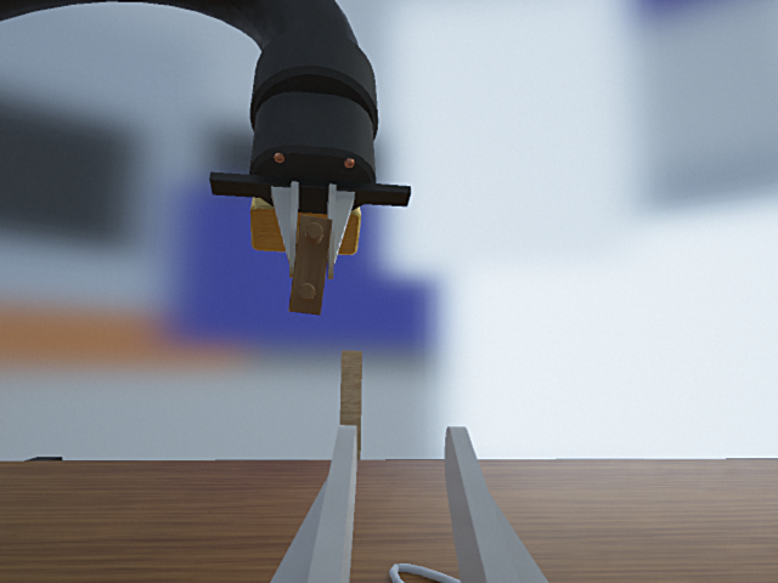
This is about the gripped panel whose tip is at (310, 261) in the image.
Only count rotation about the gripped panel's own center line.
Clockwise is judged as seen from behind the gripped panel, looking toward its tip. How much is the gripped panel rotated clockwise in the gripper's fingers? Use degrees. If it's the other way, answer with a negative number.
-5

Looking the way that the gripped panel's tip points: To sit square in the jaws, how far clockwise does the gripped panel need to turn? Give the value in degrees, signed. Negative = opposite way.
+5
